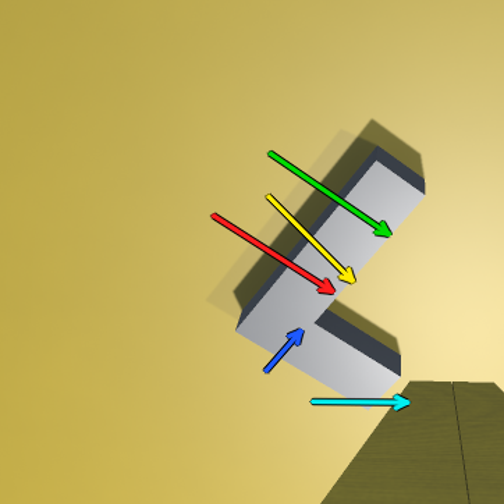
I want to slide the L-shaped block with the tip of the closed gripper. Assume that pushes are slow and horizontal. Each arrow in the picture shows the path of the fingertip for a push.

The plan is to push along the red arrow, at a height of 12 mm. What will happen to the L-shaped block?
It slides along with almost no turn.
